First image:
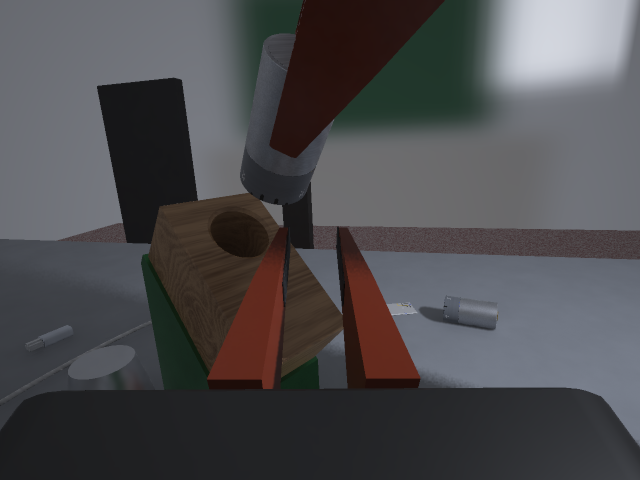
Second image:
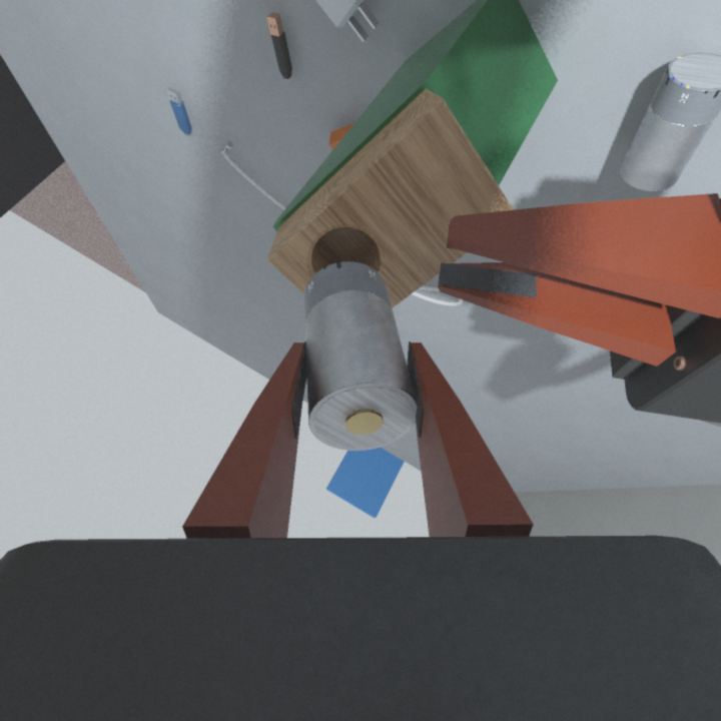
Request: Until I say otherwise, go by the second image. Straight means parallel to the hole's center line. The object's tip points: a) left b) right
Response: a
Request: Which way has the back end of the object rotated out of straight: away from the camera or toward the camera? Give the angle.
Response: Away from the camera, 9°
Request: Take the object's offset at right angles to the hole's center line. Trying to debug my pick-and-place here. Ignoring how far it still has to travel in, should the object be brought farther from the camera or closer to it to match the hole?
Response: Farther
